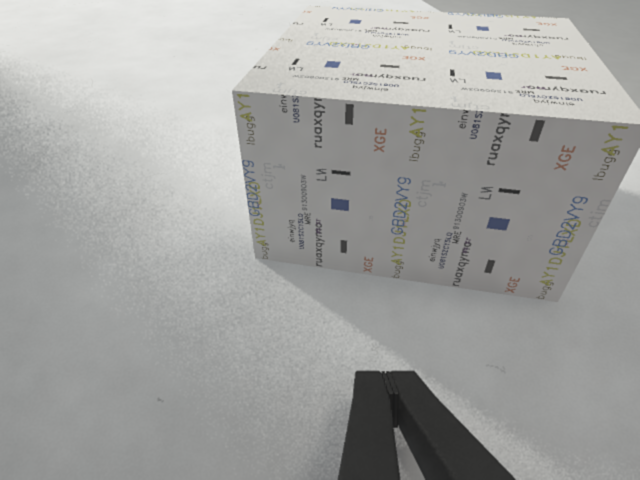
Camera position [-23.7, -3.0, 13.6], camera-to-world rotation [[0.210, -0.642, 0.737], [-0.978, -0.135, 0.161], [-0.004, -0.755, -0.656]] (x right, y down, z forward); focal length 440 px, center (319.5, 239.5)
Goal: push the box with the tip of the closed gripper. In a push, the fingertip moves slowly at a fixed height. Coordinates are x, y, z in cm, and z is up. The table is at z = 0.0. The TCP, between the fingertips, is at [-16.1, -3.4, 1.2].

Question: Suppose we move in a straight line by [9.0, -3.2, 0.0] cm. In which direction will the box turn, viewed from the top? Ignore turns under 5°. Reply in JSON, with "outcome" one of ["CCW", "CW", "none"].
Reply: {"outcome": "CCW"}

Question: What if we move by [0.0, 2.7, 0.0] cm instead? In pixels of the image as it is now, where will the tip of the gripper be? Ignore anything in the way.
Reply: [301, 370]
